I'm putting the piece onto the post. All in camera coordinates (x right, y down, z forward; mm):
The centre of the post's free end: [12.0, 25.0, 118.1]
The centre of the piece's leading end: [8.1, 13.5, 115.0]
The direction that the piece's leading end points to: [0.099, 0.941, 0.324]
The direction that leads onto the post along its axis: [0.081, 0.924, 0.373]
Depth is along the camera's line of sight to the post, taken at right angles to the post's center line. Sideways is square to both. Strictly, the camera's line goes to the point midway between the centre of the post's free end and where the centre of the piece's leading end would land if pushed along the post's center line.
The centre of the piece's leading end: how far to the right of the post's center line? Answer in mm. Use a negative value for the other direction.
-3.0
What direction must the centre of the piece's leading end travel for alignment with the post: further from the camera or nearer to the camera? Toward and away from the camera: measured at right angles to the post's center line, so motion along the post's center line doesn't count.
nearer
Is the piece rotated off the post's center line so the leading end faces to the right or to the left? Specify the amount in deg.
right, 1°
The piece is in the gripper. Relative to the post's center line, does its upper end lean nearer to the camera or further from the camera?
further
